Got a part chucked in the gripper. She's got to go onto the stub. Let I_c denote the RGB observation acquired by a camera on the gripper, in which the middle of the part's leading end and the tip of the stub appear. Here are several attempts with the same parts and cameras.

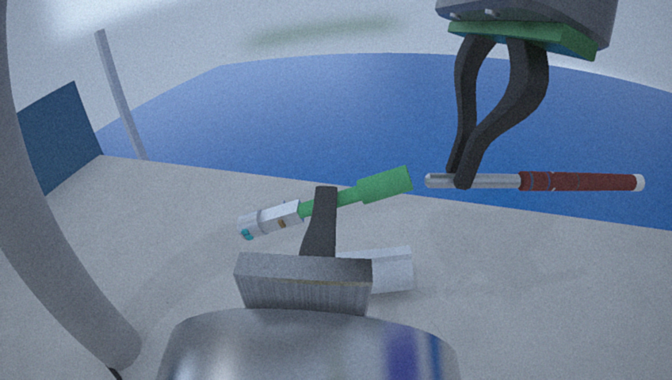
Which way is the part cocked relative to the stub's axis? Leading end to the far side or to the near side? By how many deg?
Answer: 13° to the near side
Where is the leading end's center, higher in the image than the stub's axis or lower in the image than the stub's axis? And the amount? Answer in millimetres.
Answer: 1 mm higher
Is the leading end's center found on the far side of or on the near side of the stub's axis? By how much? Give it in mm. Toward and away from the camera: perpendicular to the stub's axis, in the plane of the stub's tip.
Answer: 0 mm
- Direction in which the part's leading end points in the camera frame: [0.92, -0.29, -0.27]
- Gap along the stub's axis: 6 mm

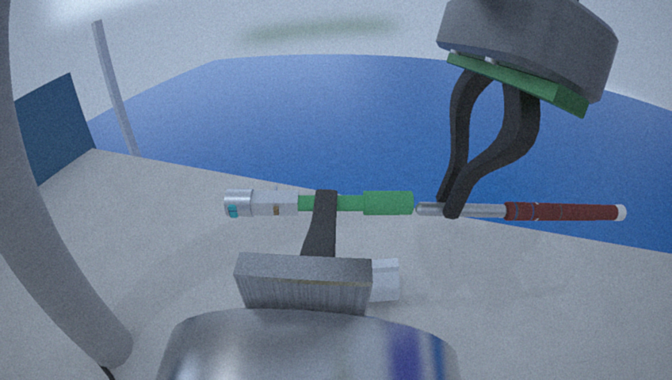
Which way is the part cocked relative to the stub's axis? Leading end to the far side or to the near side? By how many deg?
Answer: 2° to the far side
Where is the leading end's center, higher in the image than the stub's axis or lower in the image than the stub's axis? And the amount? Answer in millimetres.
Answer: 3 mm higher
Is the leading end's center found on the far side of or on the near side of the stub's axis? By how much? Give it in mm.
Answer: 3 mm to the far side
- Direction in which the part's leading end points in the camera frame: [1.00, 0.00, 0.03]
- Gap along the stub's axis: 2 mm

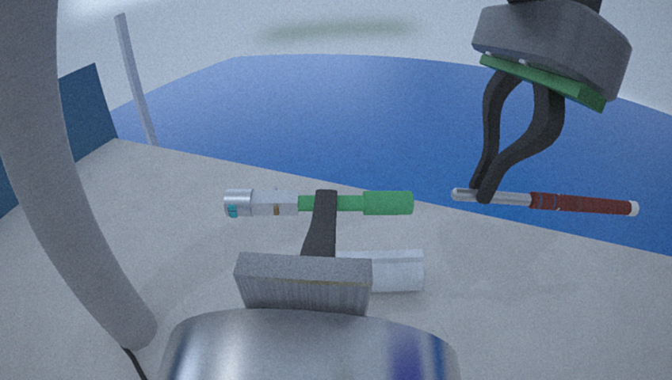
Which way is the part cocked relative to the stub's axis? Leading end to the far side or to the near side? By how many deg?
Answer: 6° to the far side
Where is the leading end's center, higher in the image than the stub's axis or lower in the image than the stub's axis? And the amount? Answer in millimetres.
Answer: 6 mm lower
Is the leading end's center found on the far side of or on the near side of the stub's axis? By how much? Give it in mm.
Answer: 7 mm to the near side
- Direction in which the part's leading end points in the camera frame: [1.00, 0.00, 0.04]
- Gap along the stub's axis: 22 mm

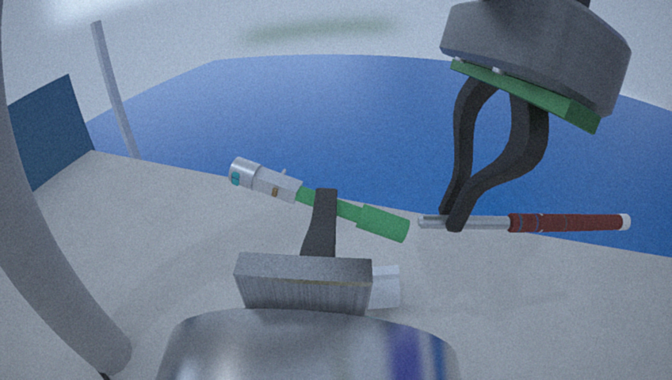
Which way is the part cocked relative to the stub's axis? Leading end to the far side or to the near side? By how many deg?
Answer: 1° to the near side
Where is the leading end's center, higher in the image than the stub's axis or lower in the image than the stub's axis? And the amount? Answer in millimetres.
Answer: 5 mm lower
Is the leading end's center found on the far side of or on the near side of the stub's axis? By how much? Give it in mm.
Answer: 4 mm to the far side
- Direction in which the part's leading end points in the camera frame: [0.94, 0.34, -0.07]
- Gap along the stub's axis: 5 mm

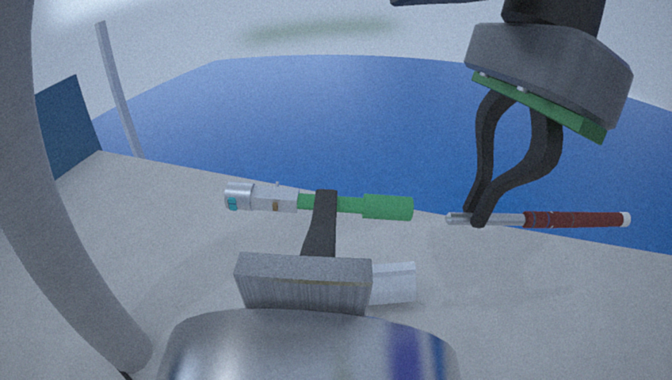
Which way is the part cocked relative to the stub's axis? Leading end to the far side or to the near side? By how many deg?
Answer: 1° to the far side
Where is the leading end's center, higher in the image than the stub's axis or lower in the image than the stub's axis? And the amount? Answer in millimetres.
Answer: 4 mm higher
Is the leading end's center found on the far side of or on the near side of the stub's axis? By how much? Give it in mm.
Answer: 7 mm to the near side
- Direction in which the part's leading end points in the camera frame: [1.00, 0.08, 0.00]
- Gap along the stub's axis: 20 mm

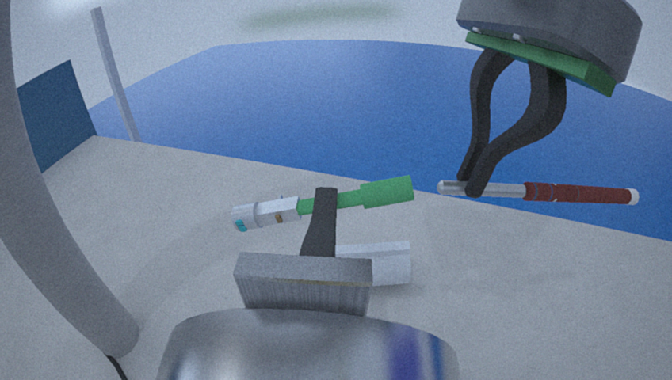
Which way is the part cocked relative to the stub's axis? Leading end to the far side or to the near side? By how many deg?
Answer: 11° to the near side
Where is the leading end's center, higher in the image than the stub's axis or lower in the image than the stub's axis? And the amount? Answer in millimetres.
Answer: 1 mm lower
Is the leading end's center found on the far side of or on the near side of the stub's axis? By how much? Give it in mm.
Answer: 2 mm to the near side
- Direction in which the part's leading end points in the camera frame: [0.96, -0.18, -0.20]
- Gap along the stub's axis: 12 mm

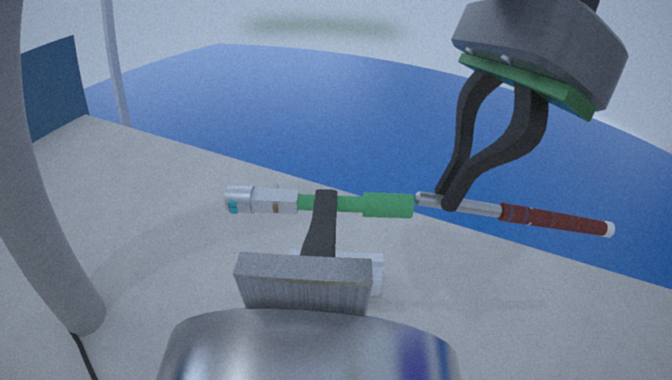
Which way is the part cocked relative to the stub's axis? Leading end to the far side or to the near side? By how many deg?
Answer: 3° to the near side
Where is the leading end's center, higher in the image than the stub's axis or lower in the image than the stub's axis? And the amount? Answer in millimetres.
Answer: 4 mm lower
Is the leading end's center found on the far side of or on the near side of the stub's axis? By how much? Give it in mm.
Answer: 0 mm
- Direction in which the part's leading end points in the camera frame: [1.00, 0.04, -0.01]
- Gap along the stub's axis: 1 mm

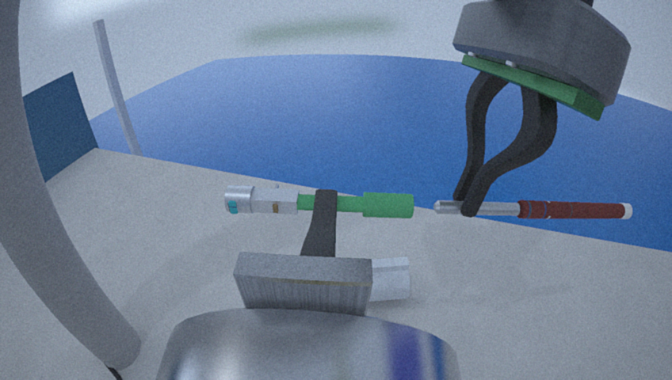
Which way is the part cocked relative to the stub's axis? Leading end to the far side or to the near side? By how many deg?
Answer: 0°
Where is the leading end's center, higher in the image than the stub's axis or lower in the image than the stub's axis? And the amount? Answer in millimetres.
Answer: 0 mm
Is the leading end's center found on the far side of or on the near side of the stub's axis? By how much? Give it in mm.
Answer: 0 mm
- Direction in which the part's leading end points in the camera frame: [1.00, 0.04, -0.01]
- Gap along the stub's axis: 11 mm
